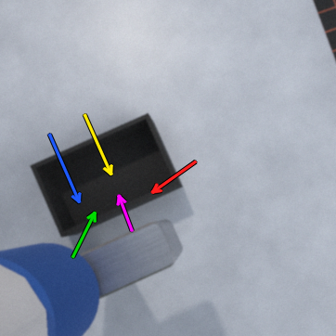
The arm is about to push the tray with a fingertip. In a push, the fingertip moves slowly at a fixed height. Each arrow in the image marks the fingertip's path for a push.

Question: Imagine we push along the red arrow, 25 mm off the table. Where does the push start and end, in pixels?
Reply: From [195, 161] to [152, 192]

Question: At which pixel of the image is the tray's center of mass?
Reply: [111, 177]

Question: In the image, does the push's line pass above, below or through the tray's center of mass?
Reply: Below it

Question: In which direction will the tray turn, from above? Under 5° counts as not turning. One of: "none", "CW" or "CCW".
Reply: CW
